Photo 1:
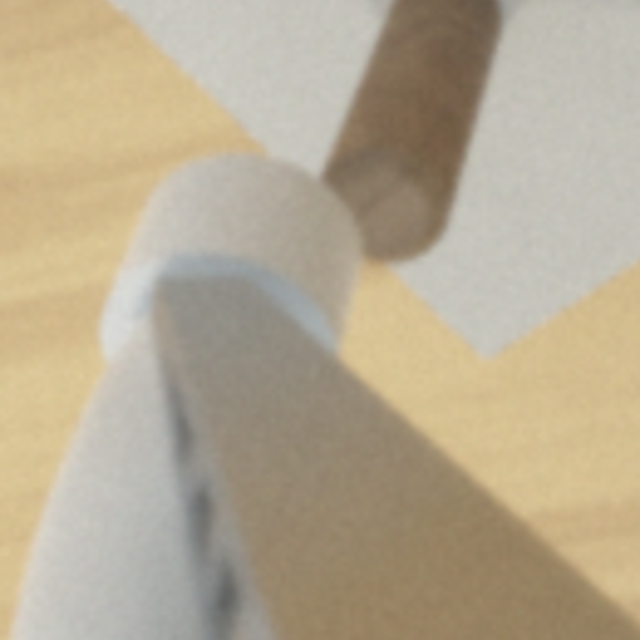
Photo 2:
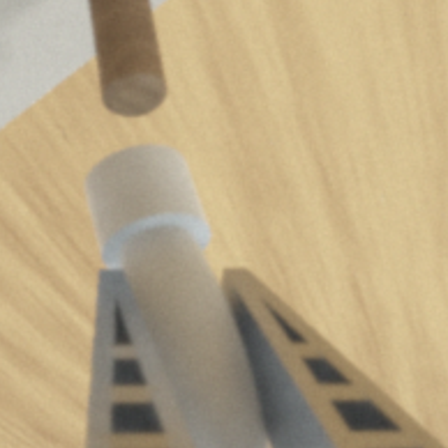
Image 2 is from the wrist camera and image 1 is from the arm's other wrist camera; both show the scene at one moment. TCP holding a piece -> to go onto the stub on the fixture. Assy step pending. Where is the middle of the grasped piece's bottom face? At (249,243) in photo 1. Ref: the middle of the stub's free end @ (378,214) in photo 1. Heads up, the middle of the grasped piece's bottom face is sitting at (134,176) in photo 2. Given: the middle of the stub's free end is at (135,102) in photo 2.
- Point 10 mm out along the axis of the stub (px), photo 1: (358,272)
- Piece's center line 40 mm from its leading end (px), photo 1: (139,597)
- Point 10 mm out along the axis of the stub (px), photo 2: (143,151)
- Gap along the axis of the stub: 8.8 mm
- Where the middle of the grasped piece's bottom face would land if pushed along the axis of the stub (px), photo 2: (128,134)
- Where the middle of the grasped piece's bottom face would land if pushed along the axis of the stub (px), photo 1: (271,194)

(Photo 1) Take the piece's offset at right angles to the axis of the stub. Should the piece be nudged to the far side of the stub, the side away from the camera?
No

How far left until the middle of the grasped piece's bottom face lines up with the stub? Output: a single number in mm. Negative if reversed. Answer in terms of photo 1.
-8.3

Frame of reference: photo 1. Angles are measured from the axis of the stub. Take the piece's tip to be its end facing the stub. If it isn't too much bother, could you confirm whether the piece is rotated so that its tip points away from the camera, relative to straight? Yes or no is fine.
No

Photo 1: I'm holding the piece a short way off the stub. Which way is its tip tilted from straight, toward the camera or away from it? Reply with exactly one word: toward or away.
toward

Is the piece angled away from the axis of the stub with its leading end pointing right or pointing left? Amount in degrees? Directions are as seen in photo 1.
Left, 3.8 degrees

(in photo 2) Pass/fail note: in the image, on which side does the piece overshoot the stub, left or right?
Left

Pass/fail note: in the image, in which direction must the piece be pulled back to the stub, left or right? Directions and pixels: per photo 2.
Right
